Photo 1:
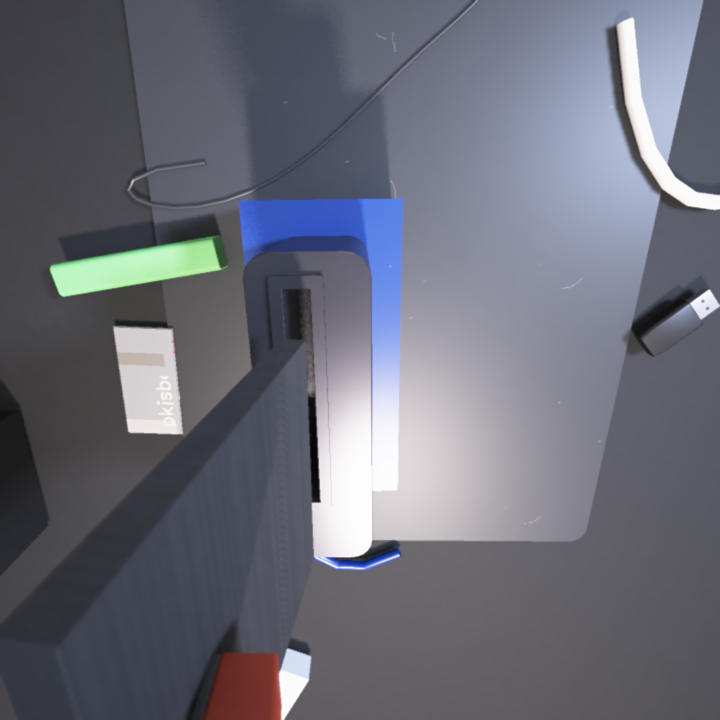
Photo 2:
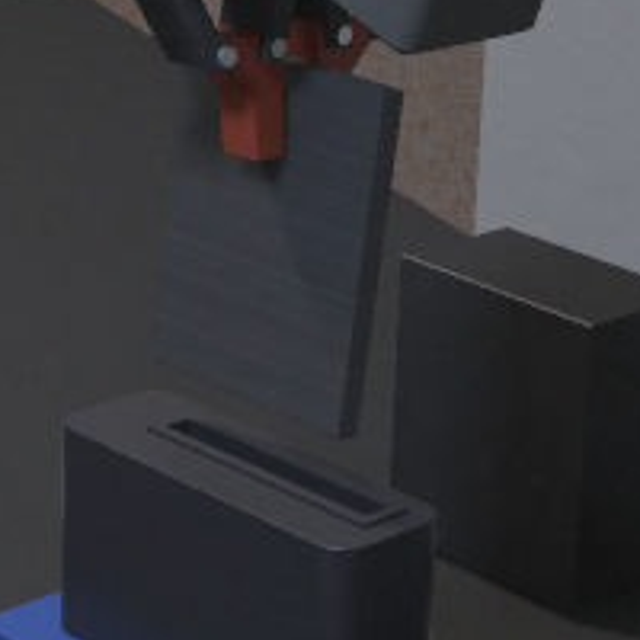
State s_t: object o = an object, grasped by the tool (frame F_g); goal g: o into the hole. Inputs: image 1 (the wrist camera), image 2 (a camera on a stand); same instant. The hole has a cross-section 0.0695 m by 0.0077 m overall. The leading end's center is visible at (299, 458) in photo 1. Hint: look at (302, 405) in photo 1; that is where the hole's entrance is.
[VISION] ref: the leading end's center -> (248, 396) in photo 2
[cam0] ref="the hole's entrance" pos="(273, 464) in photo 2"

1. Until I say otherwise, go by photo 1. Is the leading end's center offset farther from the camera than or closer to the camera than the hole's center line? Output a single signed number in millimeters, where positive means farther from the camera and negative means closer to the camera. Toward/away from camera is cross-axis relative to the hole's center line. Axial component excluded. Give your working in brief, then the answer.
Photo 1: leading end at (299, 458), hole at (302, 405)
Photo 2: leading end at (248, 396), hole at (273, 464)
Let g be the gap along the axis, d the offset away from photo 1's camera, and s the offset to the right in photo 1
s ≈ 2.7 mm
In photo 1 it looks 14.2 mm out along the axis: 0.44 g + 0.9 d - 0.02 s = 14.2
In photo 2 it looks 16.1 mm out along the axis: 0.92 g + 0.34 d - 0.18 s = 16.1
Solving: g = 14.9 mm, d = 8.6 mm
Answer: 8.6
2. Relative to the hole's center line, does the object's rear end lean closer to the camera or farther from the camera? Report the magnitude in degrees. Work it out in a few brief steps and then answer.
If it were straight, the object would be seen about 33° from end-on
It's seen about 35° from end-on
Its rear end leans 35 - 33 = 2° farther from the camera, so its leading end points closer to the camera
Answer: farther, 2 degrees
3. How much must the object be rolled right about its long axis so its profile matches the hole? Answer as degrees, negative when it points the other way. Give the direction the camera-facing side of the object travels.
-1
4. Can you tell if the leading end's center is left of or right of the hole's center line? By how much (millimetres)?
right, 2.7 mm
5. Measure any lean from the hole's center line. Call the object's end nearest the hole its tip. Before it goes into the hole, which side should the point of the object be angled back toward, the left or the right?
It should be angled back toward the left.
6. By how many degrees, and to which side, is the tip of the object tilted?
7° to the right
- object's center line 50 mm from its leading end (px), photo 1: (225, 616)
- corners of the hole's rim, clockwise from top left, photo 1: (281, 289), (309, 289), (320, 502), (296, 502)
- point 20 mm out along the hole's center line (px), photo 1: (293, 438)
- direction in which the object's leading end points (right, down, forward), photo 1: [0.13, -0.34, 0.93]
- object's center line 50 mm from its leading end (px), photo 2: (274, 192)
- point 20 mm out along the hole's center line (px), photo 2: (276, 386)
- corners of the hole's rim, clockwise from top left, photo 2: (165, 425), (189, 418), (388, 506), (364, 515)
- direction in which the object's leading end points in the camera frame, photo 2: [-0.13, 0.96, 0.24]
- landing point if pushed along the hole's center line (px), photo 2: (247, 453)
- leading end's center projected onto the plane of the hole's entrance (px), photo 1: (305, 431)
